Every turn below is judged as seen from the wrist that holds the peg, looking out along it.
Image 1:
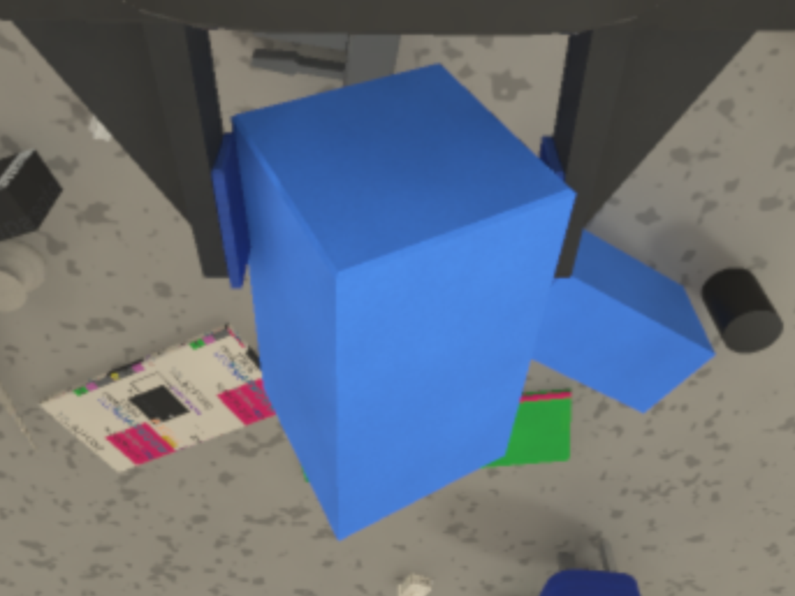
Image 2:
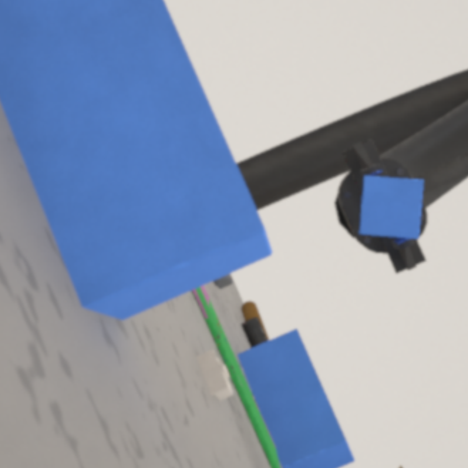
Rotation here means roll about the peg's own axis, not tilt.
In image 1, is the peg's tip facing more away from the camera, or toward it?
away

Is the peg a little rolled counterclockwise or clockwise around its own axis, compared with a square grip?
counterclockwise

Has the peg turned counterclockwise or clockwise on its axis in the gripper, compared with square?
counterclockwise
